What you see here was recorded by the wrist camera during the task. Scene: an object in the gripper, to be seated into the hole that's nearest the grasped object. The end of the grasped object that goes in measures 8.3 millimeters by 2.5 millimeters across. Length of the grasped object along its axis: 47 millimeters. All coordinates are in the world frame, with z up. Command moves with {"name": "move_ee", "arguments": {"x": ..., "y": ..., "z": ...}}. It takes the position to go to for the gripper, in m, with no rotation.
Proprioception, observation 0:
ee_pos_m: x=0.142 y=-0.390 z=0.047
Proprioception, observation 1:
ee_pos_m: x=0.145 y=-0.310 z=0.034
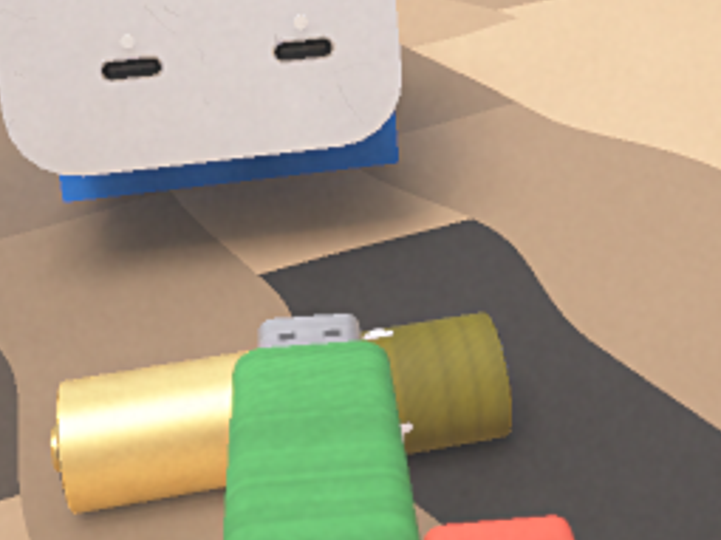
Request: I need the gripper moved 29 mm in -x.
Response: {"name": "move_ee", "arguments": {"x": 0.116, "y": -0.310, "z": 0.034}}

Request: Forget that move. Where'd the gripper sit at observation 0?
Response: x=0.142 y=-0.390 z=0.047
